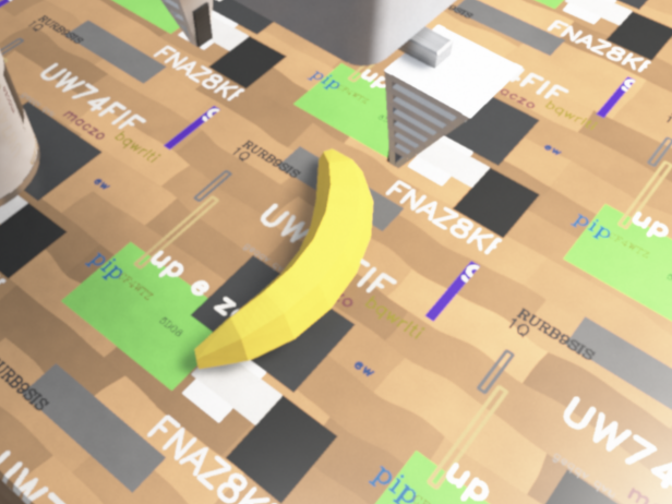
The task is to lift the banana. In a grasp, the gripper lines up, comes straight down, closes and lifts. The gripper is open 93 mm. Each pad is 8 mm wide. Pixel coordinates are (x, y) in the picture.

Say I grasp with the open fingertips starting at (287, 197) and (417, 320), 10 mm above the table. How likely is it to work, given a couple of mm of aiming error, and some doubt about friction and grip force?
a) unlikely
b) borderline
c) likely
c
